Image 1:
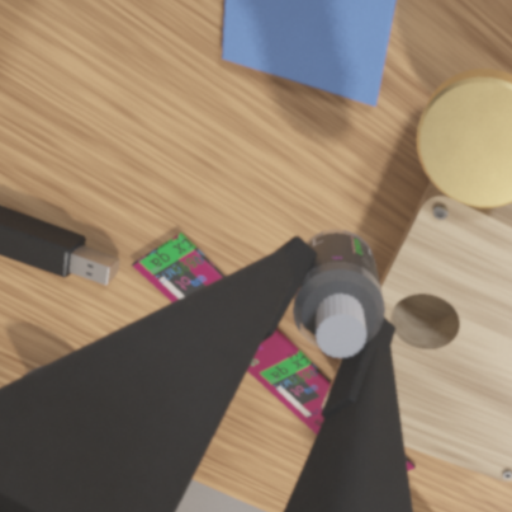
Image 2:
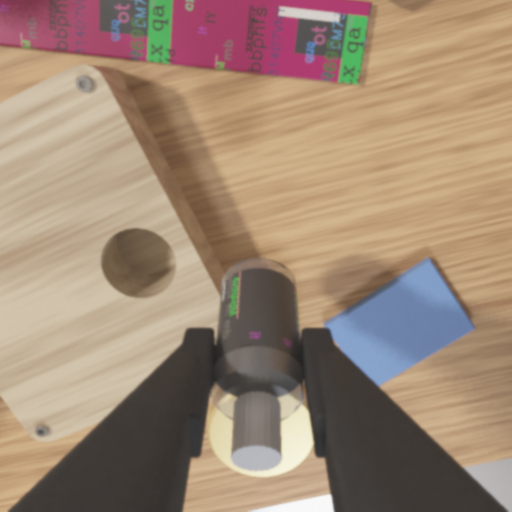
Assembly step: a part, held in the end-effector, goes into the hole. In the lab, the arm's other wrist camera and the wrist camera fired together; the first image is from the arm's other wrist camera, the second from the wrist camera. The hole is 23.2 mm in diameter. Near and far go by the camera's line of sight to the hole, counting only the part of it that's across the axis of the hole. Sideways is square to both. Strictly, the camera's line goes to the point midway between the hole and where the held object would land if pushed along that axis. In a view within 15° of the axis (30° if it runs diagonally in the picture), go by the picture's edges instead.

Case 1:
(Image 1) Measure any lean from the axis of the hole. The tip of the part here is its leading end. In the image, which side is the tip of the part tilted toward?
Left

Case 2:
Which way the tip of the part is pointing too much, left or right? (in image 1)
It points too much to the left.

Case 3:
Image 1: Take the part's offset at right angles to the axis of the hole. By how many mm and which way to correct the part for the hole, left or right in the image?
31.3 mm right

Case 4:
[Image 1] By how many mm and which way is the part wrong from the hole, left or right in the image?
31.3 mm left

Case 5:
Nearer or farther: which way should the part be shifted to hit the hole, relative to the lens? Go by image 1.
Farther

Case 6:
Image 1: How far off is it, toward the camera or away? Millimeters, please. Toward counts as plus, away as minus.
+19.8 mm

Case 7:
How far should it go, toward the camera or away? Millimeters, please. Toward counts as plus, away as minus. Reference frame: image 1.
-19.8 mm

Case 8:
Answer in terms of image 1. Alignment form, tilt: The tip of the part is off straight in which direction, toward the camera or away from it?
The tip is off straight by 17° away from the camera.
